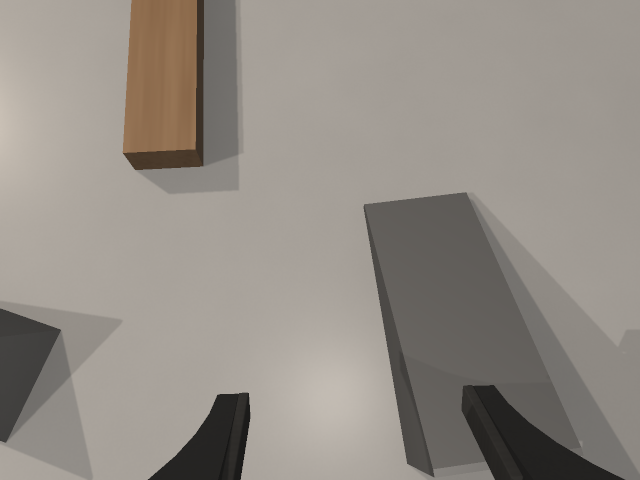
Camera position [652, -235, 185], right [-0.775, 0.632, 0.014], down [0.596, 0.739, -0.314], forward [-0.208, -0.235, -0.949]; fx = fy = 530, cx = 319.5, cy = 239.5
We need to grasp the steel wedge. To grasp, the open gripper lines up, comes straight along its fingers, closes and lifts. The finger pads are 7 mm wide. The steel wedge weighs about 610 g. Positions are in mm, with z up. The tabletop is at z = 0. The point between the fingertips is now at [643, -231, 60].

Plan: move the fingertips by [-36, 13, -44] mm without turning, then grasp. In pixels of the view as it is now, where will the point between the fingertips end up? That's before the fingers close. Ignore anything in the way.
[458, 361]

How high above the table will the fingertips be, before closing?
16 mm

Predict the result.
It's held firmly, and lifts cleanly.
